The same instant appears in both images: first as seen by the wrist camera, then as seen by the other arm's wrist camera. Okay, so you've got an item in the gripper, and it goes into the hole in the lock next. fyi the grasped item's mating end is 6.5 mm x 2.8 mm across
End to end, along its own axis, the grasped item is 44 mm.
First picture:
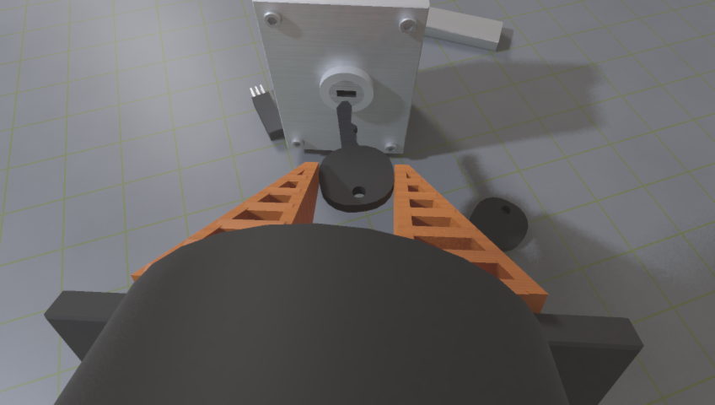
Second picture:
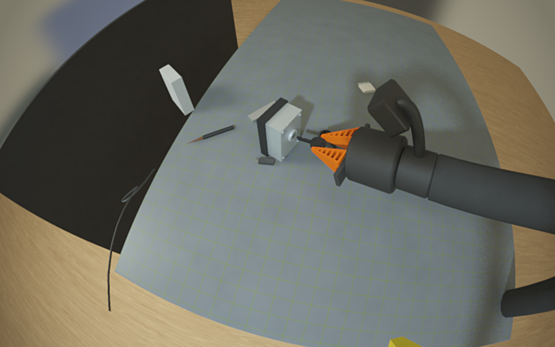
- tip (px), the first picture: (345, 103)
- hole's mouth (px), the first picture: (346, 93)
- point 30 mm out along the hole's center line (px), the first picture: (340, 163)
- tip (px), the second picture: (296, 137)
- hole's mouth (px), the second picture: (293, 135)
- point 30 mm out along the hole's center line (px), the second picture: (311, 145)
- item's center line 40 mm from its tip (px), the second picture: (322, 145)
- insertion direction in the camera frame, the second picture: [-0.81, -0.50, 0.31]
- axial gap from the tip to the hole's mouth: 0.5 cm
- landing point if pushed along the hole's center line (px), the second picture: (293, 135)
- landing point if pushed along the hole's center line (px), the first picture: (346, 92)
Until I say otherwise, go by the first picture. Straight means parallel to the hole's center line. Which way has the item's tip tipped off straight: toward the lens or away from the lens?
Away from the lens, by 7°.
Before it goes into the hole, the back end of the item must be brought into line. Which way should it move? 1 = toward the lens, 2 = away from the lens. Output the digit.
2
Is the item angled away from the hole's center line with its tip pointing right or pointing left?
left
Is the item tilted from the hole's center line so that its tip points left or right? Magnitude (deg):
left, 9°
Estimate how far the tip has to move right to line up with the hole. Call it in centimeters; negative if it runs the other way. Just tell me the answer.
0.0
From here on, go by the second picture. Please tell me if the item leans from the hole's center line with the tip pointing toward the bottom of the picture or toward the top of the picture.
down
